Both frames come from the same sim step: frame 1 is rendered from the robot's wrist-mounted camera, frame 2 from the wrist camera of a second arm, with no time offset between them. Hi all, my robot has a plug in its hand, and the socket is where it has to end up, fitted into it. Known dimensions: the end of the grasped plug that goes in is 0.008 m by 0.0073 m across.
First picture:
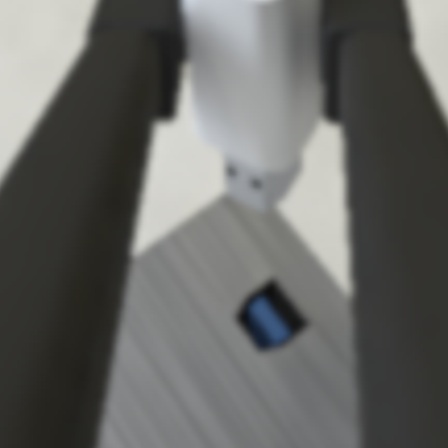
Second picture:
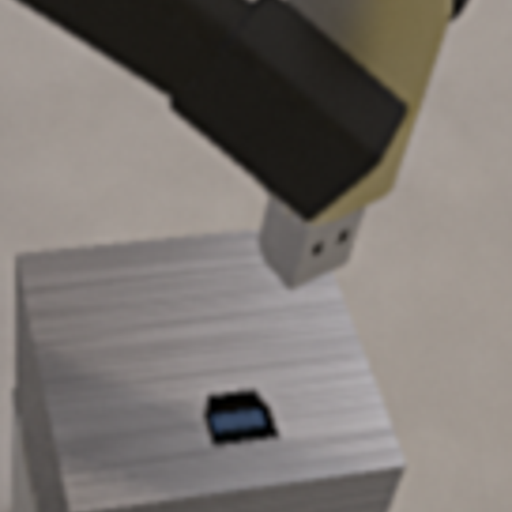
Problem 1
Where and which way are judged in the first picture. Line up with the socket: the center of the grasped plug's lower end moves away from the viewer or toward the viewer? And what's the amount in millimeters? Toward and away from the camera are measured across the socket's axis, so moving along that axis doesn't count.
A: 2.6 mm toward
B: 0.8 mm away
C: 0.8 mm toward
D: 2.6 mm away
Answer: A
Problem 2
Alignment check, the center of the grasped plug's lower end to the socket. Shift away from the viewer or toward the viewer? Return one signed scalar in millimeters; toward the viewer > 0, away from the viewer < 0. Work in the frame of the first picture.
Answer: 2.6
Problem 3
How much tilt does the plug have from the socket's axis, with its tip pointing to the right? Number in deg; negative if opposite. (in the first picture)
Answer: 0
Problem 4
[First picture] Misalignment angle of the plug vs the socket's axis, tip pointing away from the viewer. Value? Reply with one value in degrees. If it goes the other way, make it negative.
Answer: -2
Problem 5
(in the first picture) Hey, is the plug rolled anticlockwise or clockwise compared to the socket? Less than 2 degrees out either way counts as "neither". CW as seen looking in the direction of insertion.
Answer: Anticlockwise
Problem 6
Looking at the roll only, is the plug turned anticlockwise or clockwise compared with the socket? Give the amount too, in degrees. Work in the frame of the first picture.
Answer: Anticlockwise, 23 degrees
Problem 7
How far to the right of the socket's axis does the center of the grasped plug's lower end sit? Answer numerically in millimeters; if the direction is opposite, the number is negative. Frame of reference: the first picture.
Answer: -0.6
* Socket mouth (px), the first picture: (269, 317)
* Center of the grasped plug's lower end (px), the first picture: (260, 180)
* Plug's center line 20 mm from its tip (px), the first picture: (255, 79)
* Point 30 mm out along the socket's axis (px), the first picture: (265, 198)
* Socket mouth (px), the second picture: (238, 416)
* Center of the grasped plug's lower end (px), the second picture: (297, 256)
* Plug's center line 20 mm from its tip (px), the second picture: (337, 119)
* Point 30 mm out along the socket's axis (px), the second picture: (273, 250)
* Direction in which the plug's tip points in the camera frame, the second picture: [-0.13, 0.63, 0.77]
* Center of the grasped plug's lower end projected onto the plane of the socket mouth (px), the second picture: (260, 420)
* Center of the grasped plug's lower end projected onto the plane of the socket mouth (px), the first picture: (264, 299)
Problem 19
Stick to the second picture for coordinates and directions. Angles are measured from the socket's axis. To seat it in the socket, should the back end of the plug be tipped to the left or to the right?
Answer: left
